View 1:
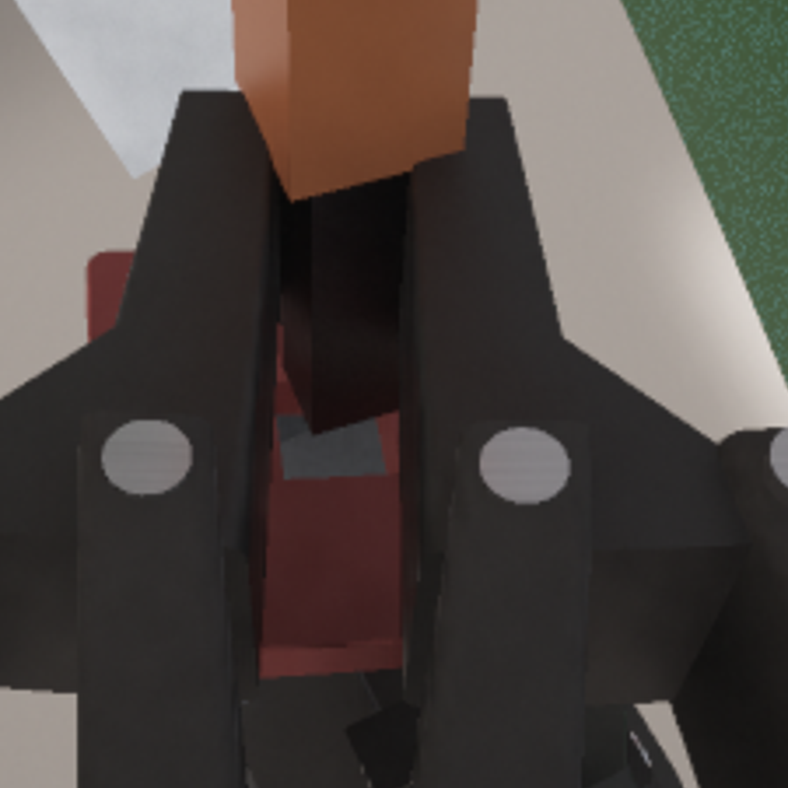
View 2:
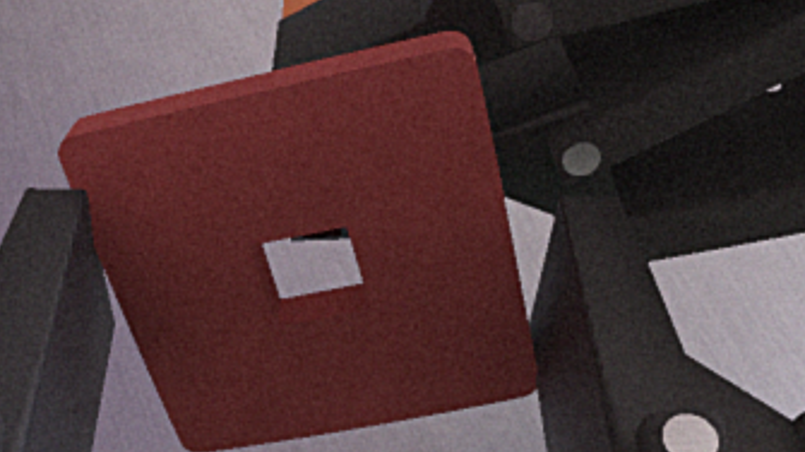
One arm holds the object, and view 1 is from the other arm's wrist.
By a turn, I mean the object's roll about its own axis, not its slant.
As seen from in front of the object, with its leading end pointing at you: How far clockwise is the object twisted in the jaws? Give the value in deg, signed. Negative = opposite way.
15

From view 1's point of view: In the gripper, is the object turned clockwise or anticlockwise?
clockwise

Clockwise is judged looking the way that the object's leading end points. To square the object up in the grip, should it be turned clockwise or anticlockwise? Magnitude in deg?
15° clockwise
